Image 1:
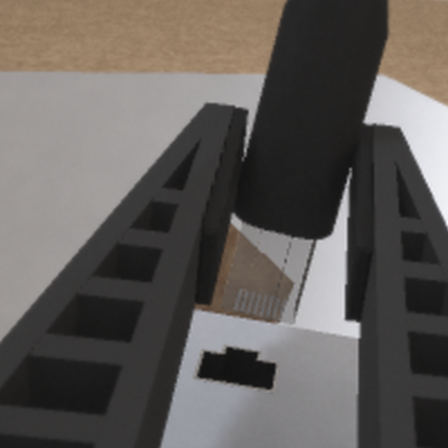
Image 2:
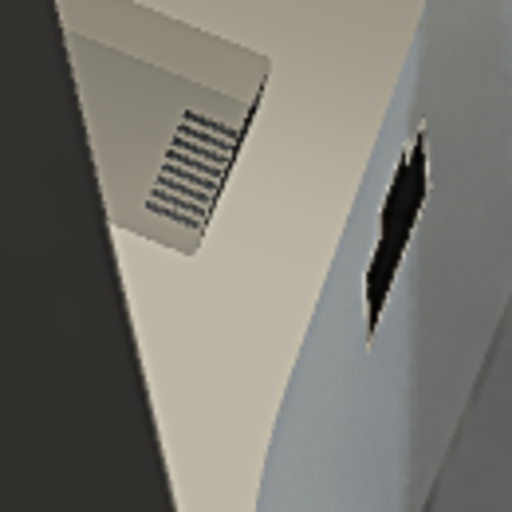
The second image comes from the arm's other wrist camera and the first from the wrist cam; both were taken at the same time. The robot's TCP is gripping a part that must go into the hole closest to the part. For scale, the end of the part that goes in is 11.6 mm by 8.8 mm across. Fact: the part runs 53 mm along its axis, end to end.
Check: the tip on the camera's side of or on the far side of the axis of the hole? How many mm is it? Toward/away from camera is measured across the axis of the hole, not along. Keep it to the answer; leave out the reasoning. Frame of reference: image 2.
far side, 1 mm
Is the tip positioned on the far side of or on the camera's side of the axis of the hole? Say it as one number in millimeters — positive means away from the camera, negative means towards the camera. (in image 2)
+1
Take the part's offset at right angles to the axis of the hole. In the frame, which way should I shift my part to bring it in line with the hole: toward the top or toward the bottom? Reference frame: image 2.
bottom
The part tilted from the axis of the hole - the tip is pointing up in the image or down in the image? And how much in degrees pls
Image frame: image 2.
down, 8°
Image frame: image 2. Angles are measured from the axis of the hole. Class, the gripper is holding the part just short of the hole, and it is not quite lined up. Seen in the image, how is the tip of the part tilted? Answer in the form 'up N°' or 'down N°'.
down 8°
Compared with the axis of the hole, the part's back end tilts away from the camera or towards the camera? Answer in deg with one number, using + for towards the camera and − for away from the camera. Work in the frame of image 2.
-5
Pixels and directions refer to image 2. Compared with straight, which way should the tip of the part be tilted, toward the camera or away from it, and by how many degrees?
Away from the camera, 5°
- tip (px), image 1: [258, 308]
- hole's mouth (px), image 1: [237, 370]
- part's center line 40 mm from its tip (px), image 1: [323, 67]
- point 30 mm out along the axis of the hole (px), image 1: [267, 204]
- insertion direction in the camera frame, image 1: [-0.20, 0.92, 0.33]
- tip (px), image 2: [233, 158]
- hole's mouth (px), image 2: [396, 234]
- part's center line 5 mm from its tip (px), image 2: [159, 127]
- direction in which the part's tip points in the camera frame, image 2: [0.92, 0.37, -0.07]
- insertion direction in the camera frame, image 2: [0.97, 0.25, 0.03]
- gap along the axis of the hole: 11 mm
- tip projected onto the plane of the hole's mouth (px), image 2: [402, 200]
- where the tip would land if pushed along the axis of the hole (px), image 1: [247, 365]
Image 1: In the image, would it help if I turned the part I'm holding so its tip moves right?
Yes
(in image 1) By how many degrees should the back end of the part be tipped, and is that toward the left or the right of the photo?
5°, toward the left.
